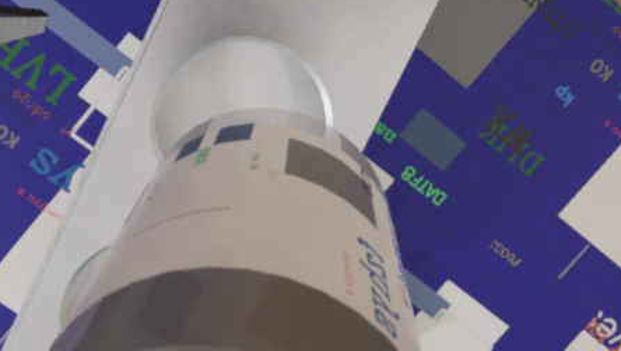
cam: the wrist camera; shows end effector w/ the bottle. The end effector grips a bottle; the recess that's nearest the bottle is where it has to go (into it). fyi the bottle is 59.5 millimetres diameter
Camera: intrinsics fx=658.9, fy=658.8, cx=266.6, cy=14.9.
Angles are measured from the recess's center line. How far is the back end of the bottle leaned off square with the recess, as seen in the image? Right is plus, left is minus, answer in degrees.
-9°
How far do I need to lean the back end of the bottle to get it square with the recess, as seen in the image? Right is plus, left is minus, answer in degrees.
9°
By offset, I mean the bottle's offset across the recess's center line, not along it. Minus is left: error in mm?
2.8 mm
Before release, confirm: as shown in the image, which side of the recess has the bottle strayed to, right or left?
Right
